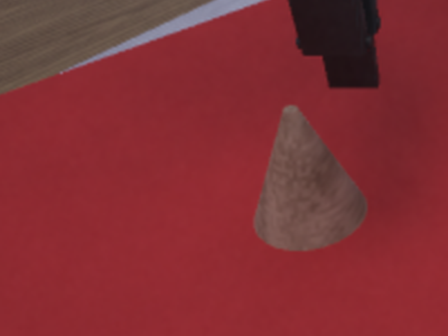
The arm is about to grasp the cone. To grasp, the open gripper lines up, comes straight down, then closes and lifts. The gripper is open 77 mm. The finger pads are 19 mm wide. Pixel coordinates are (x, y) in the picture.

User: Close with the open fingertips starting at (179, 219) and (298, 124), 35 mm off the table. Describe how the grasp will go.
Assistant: A finger catches its edge, and pushes it aside.
